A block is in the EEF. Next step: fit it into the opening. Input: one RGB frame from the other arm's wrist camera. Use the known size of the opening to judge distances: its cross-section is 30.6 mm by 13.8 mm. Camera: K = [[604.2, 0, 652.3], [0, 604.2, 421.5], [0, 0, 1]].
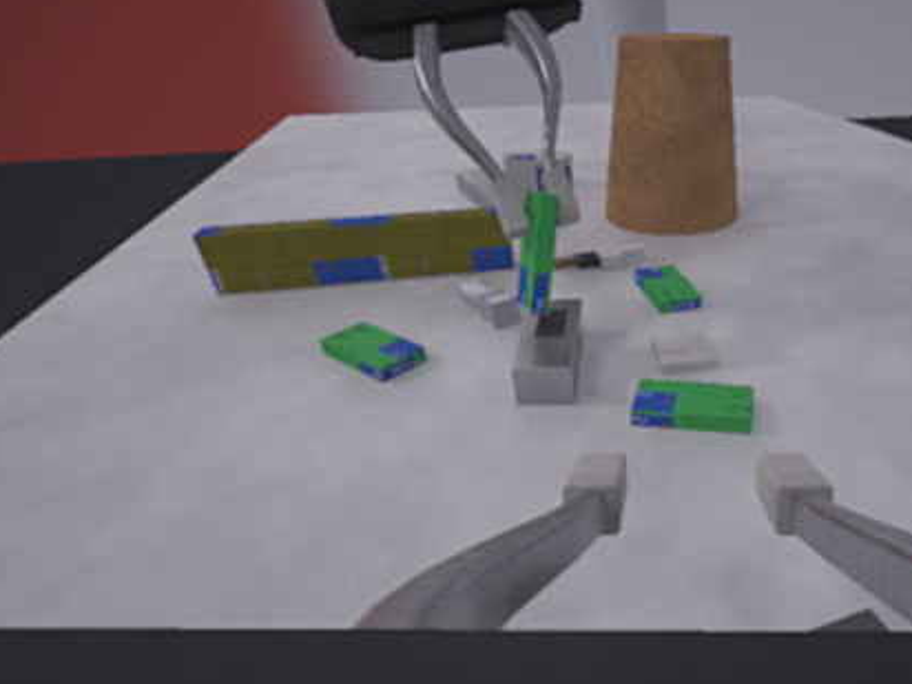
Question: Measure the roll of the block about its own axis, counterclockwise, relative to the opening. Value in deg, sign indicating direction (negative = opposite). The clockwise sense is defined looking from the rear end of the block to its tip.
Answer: 22
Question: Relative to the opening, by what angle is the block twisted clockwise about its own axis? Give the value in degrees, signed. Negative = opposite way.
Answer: -22
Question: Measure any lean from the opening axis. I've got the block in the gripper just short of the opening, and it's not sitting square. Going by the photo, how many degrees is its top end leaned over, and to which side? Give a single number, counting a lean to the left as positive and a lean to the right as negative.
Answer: -12°
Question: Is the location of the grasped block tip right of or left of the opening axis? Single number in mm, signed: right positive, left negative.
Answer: -8.1
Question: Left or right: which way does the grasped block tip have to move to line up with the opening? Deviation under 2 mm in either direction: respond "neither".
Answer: Right
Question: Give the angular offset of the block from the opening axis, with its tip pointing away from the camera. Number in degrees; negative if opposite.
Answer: -13
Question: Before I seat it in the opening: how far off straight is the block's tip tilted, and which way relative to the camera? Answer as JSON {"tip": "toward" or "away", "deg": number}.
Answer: {"tip": "toward", "deg": 13}
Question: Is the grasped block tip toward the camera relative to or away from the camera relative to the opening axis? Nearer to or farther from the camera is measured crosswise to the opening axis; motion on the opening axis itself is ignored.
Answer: Toward
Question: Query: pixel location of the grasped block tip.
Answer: (532, 308)
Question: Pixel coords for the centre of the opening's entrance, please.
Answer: (551, 322)
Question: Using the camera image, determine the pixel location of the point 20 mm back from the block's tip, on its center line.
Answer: (536, 263)
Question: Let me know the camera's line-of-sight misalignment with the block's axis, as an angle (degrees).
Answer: 79°
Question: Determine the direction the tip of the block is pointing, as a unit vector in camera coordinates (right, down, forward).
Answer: [-0.16, 0.93, 0.34]
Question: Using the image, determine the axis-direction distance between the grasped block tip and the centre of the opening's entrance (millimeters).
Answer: 11.4 mm
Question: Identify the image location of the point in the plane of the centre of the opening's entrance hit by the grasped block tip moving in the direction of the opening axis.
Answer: (535, 330)
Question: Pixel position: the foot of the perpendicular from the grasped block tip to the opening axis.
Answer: (549, 300)
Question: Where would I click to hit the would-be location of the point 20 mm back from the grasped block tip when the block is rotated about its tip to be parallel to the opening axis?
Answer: (526, 265)
